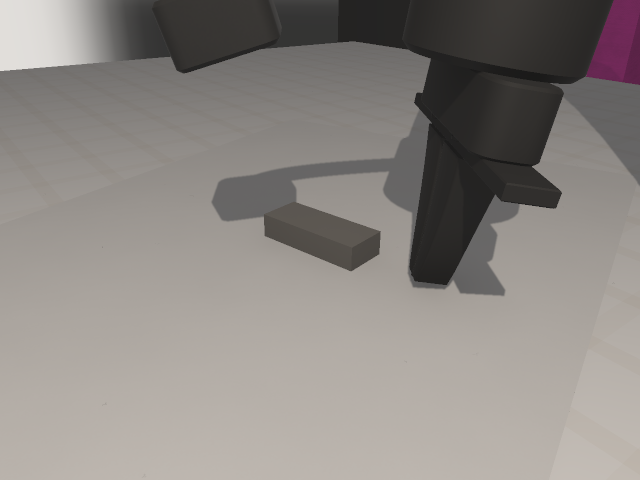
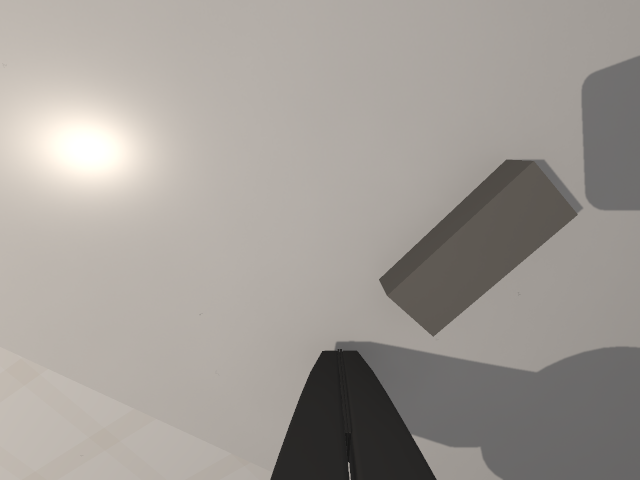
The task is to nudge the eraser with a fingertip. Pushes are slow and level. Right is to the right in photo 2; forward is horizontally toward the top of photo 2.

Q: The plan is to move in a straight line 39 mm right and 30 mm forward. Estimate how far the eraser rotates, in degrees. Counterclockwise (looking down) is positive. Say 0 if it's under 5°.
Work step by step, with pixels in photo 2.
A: The push goes from (338, 362) to (447, 293).
In photo 2, it goes mostly right.
The center of mass is at (468, 250).
The push's line passes below the center of mass.
Pushing right, below the center of mass, turns it counterclockwise.
Answer: 19

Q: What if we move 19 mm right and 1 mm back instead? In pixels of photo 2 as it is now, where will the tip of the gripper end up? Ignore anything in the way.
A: (386, 363)

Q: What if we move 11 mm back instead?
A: (337, 385)

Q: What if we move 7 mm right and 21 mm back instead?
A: (355, 404)

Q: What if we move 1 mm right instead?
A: (341, 362)

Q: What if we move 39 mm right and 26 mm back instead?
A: (430, 412)
